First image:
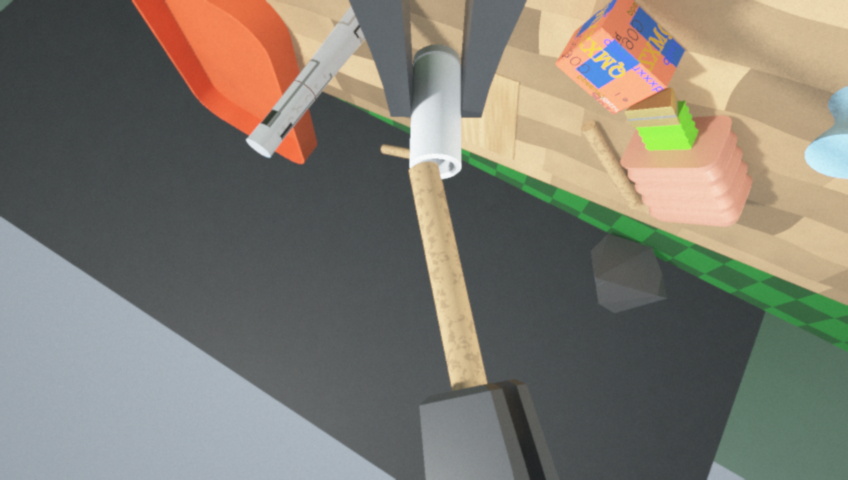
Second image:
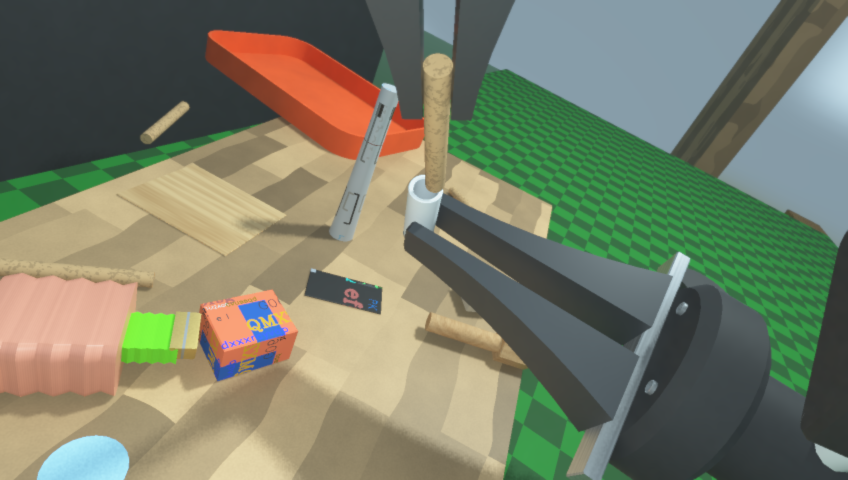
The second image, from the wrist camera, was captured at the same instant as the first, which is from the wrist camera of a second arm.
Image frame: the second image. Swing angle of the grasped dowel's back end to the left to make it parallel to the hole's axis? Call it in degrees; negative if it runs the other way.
-5
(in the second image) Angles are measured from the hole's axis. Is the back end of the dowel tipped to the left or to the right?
left
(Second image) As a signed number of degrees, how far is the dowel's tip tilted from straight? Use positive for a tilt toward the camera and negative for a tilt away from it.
-11°
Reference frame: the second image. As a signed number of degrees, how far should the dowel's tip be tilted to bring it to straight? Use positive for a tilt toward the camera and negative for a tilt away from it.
+11°
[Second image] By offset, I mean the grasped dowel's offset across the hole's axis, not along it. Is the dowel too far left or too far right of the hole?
right
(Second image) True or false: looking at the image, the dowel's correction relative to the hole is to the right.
False
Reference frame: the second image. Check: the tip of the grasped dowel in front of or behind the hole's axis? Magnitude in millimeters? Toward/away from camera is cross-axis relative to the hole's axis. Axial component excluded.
1.7 mm behind
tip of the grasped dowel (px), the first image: (423, 168)
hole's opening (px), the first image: (435, 168)
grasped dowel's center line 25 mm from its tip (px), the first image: (443, 262)
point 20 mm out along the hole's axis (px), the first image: (434, 241)
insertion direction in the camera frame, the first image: [0.01, -0.94, 0.33]
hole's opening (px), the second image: (425, 188)
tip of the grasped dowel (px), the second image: (435, 183)
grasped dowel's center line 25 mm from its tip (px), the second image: (435, 149)
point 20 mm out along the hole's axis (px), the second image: (431, 153)
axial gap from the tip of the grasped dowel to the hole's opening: 1.3 mm
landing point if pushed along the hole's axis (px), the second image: (434, 186)
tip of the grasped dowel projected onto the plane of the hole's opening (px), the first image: (424, 164)
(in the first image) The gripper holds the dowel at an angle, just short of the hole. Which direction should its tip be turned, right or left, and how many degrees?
Right, 12 degrees
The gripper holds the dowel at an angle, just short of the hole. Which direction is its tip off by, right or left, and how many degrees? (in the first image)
Left, 12 degrees
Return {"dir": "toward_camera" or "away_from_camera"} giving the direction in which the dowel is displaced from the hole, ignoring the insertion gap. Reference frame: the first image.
{"dir": "toward_camera"}
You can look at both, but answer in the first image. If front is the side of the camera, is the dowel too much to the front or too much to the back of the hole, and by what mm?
Too much to the front, 2.1 mm.
